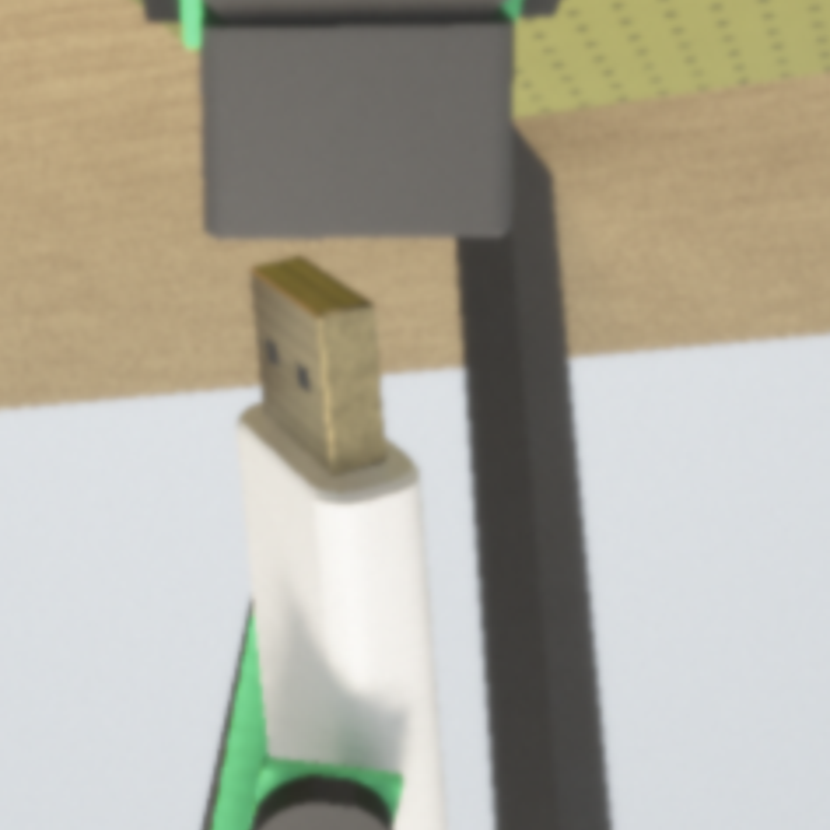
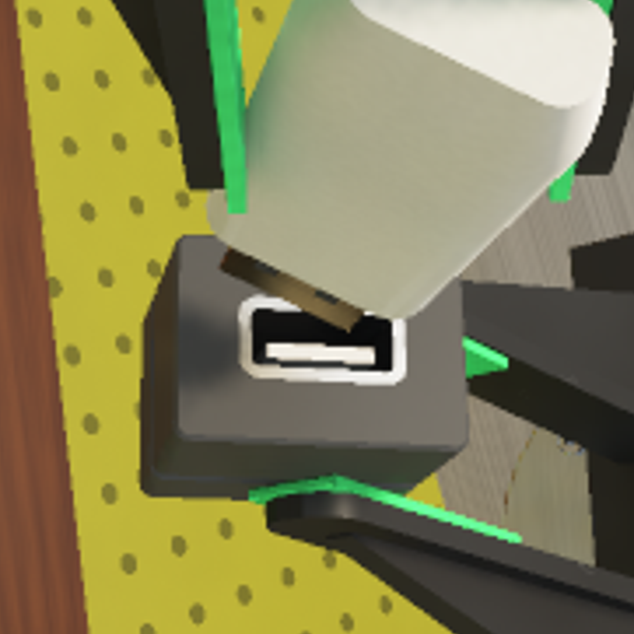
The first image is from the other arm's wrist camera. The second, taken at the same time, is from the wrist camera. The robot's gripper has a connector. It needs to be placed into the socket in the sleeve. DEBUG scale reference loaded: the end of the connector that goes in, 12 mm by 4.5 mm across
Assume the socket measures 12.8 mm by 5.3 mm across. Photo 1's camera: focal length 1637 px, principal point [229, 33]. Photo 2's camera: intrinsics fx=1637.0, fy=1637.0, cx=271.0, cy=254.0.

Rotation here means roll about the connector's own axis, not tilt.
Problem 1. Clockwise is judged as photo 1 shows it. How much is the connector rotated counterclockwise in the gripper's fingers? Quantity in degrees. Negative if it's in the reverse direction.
25
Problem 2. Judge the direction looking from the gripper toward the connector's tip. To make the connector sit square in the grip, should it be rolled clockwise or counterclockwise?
Counterclockwise
